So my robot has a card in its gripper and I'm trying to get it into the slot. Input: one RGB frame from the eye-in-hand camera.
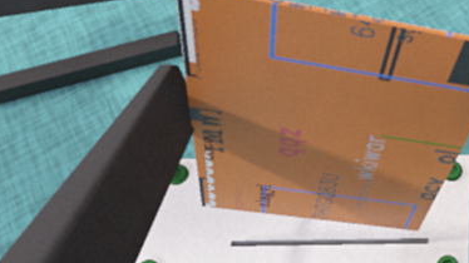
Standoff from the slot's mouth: 17.6 mm
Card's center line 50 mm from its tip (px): [333, 124]
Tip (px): [314, 218]

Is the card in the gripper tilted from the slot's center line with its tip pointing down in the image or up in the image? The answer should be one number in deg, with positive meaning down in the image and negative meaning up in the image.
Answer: 1

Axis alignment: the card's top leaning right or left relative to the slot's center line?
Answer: Right

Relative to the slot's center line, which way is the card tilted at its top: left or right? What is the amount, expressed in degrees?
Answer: Right, 18°
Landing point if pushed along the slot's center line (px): [329, 242]
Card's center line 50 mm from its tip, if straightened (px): [252, 121]
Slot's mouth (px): [329, 242]

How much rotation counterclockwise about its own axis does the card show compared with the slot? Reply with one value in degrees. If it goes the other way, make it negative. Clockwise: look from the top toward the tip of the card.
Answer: -1

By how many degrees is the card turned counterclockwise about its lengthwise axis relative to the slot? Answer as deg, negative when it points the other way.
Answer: -1

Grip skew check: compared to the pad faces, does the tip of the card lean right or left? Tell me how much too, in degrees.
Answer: Left, 18°
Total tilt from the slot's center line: 18°
